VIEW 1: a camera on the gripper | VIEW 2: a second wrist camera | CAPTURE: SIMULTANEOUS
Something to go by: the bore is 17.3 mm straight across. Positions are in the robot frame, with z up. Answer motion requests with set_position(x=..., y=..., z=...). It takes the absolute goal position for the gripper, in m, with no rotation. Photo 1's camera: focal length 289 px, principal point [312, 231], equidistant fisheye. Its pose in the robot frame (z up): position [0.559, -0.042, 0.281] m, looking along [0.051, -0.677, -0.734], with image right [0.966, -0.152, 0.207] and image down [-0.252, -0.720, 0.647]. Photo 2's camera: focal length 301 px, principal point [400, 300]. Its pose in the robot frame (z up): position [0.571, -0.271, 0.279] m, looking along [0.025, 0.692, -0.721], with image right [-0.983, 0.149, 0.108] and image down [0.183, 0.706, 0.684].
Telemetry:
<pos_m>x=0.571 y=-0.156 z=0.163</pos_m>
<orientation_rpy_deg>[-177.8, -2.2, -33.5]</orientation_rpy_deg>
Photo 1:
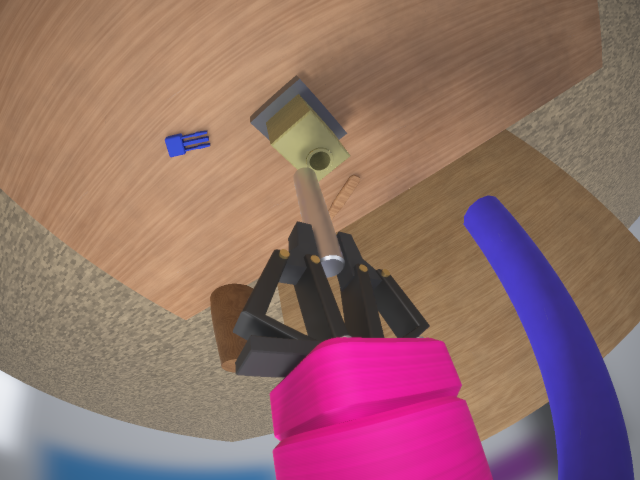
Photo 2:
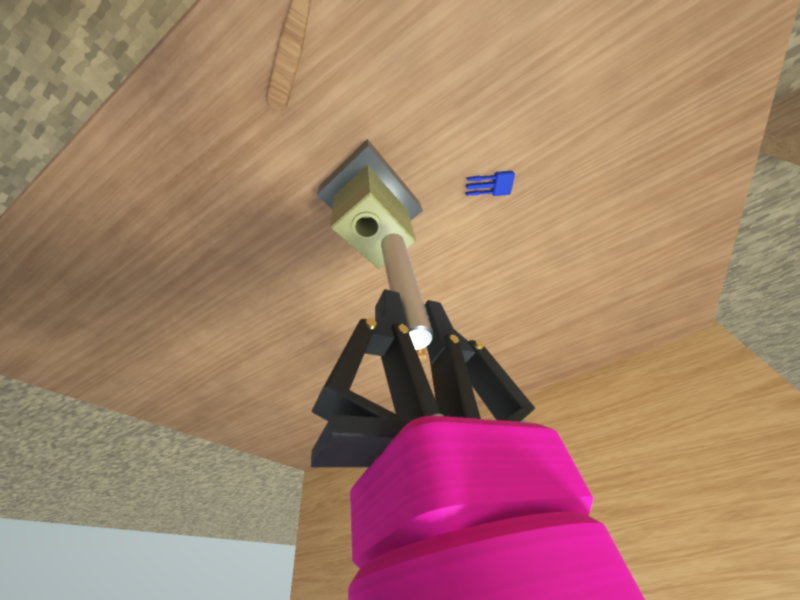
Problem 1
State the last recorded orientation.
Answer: [-177.8, -2.2, -33.5]
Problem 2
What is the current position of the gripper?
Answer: x=0.571 y=-0.156 z=0.163
